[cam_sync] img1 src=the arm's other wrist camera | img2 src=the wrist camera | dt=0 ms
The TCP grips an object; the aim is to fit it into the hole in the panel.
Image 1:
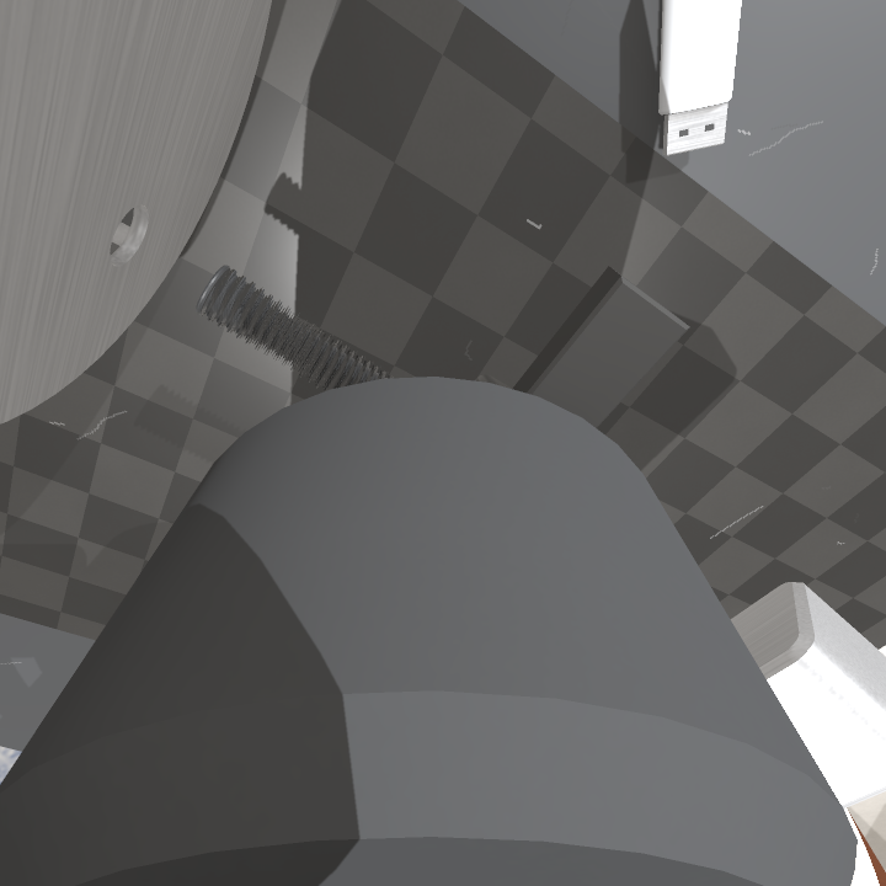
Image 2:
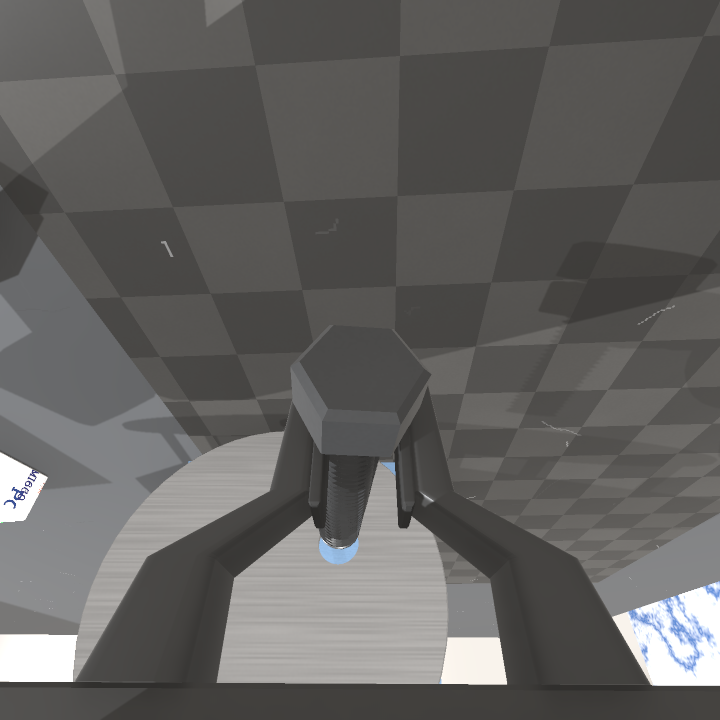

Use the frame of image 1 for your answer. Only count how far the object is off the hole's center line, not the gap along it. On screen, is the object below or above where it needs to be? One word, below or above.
below
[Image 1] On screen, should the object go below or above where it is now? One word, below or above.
above
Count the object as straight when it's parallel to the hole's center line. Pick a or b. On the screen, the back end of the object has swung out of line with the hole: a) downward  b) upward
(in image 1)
a
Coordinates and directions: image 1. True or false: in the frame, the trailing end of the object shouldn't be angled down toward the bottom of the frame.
True
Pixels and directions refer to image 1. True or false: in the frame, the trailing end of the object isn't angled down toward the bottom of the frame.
False
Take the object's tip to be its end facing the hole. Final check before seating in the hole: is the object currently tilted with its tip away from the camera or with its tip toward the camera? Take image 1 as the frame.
It is tilted with its tip 3° toward the camera.
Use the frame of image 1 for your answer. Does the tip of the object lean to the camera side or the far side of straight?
It leans to the camera side, by 3°.
